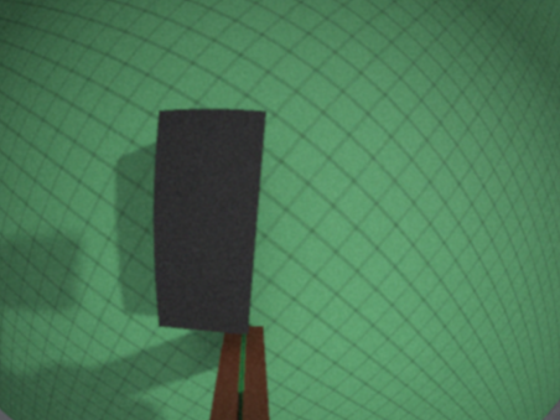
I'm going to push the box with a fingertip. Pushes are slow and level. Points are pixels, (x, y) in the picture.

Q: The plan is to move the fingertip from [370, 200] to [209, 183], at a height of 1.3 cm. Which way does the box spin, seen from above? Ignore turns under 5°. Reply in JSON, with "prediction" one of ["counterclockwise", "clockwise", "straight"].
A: {"prediction": "counterclockwise"}
